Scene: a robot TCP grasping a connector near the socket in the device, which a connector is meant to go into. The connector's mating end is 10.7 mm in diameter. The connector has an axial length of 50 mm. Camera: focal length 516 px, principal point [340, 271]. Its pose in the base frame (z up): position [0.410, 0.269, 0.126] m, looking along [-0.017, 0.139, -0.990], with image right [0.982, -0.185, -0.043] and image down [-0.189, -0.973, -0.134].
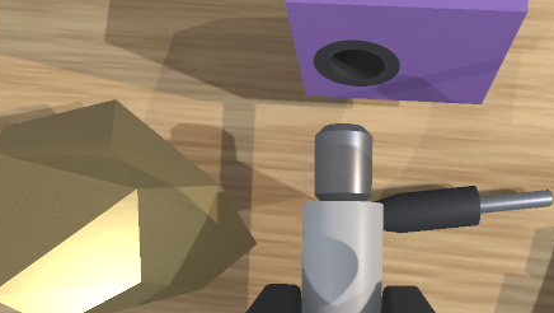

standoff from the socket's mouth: 14.8 mm
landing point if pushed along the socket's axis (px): [349, 53]
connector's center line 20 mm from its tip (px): [342, 236]
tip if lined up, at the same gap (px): [351, 137]
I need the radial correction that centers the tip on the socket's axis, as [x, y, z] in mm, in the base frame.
[1.3, -0.3, -4.1]
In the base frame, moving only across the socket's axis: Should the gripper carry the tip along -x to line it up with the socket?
no
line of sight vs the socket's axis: 61°
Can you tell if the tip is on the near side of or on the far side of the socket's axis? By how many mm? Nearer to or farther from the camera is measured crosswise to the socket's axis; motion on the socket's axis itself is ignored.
near side, 4.0 mm
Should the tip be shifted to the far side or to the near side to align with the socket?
far side
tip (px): [343, 128]
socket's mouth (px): [356, 65]
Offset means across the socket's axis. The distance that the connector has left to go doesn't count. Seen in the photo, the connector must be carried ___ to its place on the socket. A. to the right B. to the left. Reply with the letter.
A
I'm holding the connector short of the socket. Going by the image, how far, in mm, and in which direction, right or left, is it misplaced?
1.5 mm, left
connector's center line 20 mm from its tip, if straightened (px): [335, 233]
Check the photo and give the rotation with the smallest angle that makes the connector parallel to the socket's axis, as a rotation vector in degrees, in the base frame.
[-10, 3, -3]
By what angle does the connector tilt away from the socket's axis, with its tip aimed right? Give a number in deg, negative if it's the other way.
-4
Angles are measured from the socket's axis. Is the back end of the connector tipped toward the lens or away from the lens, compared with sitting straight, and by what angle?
Away from the lens, 10°
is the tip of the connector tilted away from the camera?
no
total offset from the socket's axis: 4.3 mm
